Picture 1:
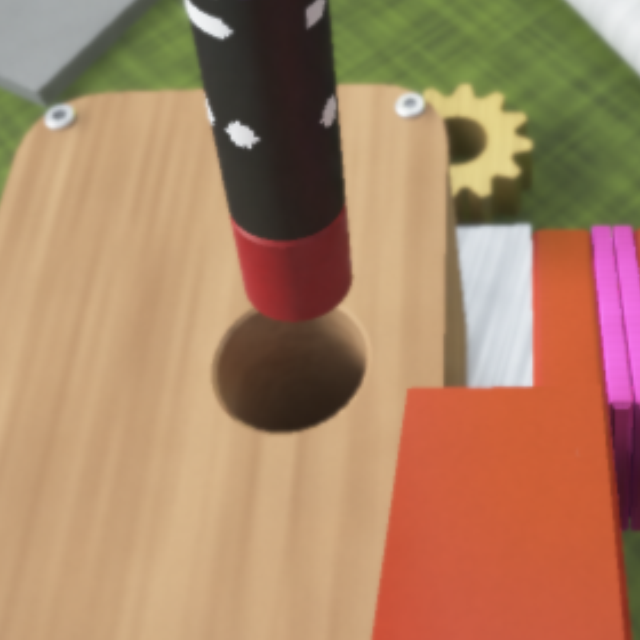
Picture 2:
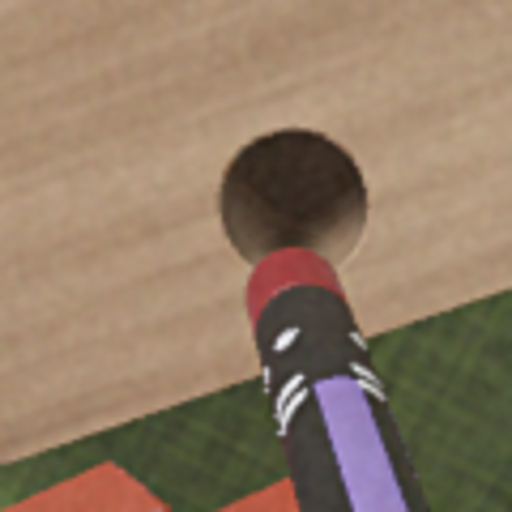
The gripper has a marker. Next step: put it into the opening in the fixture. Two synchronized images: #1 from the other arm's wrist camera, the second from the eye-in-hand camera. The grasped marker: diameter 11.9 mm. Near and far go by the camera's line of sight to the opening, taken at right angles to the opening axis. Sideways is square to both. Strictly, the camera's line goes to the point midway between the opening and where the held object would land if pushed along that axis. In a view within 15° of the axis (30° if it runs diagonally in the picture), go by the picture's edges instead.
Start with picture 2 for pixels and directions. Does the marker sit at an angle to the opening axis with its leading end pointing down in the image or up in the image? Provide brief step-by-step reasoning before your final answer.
Leading end at (292, 293)
50 mm back along its center line: (345, 456)
If it were straight, that would be at (281, 440)
The difference has a component of 18.2 px down in the image
At about 9.46 px/mm, that's 18.2 / 9.46 = 1.9 mm
Its rear end leans asin(1.9 / 50) = 2° that way, so its leading end points up in the image
So: Up

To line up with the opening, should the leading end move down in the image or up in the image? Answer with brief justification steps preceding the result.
Leading end at (292, 293), opening at (294, 207)
Gap along the axis ≈ 20.7 mm
Pushed straight in, it lands at (295, 247)
Its miss has a component of 39.5 px down in the image
Scale that way ≈ 7.67 px/mm
Offset = 39.5 / 7.67 = 5.1 mm
So: Up

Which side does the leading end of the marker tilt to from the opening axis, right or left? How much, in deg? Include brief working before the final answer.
Leading end at (292, 293)
50 mm back along its center line: (345, 456)
If it were straight, that would be at (281, 440)
The difference has a component of 63.9 px right
At about 9.99 px/mm, that's 63.9 / 9.99 = 6.4 mm
Its rear end leans asin(6.4 / 50) = 7° that way, so its leading end points left
So: 7° left

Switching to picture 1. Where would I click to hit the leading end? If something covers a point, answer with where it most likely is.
(299, 284)

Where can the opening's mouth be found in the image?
(291, 361)

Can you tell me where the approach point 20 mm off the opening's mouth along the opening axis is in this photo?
(258, 277)

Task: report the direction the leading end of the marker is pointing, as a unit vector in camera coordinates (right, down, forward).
[-0.06, 0.68, 0.73]

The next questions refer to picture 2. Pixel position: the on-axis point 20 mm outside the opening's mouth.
(290, 249)

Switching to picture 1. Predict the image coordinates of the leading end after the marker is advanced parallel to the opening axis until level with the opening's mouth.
(328, 371)
